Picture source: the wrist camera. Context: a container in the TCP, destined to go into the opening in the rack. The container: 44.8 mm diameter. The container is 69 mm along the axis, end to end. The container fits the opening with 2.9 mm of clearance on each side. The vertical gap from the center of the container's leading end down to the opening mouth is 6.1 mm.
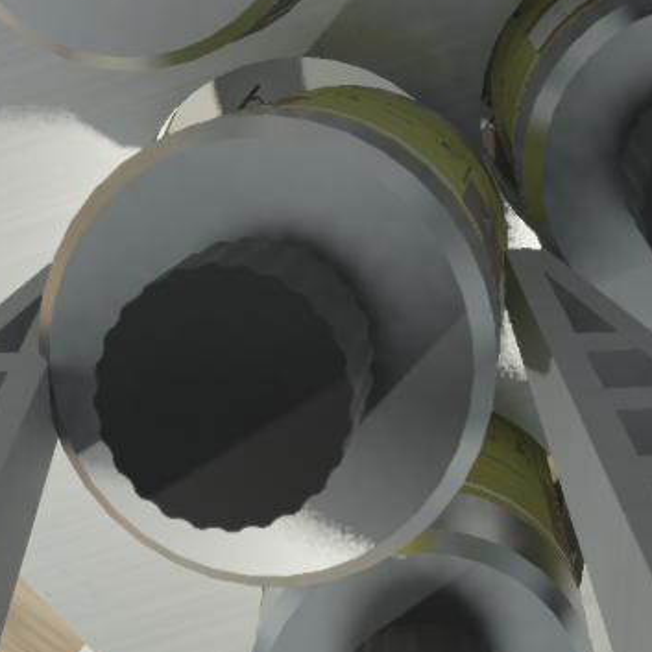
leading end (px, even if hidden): (350, 241)
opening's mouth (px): (301, 225)
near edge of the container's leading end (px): (379, 101)
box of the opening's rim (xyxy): [131, 57, 472, 386]
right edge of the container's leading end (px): (492, 272)
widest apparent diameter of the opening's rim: 342 px
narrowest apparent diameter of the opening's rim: 326 px
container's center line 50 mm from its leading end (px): (271, 336)
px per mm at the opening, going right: 6.8
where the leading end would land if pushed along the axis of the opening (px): (352, 227)
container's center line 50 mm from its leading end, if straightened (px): (330, 413)

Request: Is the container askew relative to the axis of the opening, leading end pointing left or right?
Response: right

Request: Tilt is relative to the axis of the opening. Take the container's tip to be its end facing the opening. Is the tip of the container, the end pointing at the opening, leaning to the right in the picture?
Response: Yes

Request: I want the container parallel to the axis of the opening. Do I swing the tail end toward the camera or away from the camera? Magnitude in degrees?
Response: away, 7 degrees

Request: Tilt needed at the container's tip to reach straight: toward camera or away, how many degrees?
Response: Toward, 7°

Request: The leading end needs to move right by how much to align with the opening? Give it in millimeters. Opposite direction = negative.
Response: -7
